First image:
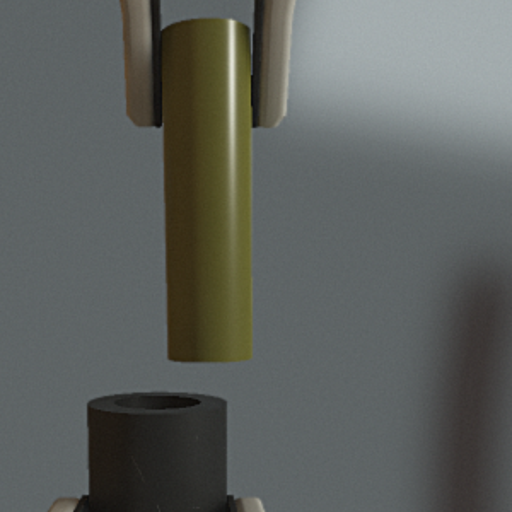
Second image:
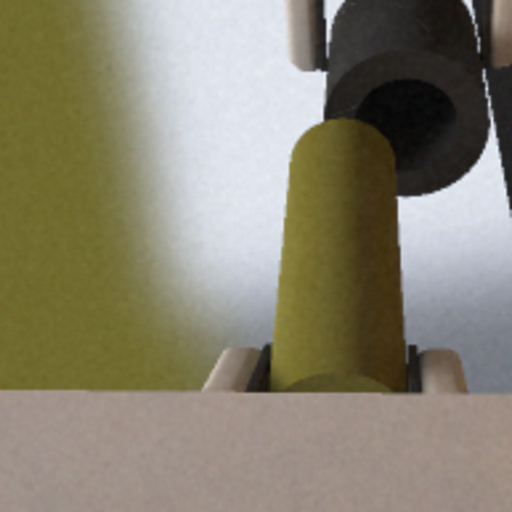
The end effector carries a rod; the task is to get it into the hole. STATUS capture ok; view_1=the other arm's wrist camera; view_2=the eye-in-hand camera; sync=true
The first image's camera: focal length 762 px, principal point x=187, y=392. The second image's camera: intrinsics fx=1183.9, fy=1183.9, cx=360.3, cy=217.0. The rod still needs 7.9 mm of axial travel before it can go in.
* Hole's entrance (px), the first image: x=157, y=402
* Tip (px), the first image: x=209, y=358
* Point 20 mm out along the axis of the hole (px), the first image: x=156, y=293
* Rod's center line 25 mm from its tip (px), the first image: x=208, y=221
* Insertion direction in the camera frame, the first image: [0.00, 0.99, 0.15]
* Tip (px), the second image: x=342, y=165
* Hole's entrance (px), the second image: x=406, y=125
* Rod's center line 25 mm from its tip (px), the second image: x=340, y=259
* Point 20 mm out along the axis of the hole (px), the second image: x=409, y=193
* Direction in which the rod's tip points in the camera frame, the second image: [0.00, -0.54, 0.84]
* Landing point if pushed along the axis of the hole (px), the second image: x=343, y=139
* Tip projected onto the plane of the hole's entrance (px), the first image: x=209, y=400
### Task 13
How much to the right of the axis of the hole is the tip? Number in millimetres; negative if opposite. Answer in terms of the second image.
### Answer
-10
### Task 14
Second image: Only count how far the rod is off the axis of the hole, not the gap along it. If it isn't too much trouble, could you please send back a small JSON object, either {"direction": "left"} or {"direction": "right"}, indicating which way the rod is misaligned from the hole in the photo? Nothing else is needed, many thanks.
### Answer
{"direction": "left"}
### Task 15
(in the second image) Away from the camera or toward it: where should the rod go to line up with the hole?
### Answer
Toward it
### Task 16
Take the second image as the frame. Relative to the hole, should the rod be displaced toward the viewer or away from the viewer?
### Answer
Toward the viewer
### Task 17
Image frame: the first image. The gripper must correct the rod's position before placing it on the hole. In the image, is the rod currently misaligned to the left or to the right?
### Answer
To the right
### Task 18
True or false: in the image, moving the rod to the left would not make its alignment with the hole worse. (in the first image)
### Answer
True
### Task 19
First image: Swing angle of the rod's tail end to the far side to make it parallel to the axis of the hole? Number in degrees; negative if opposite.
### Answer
0
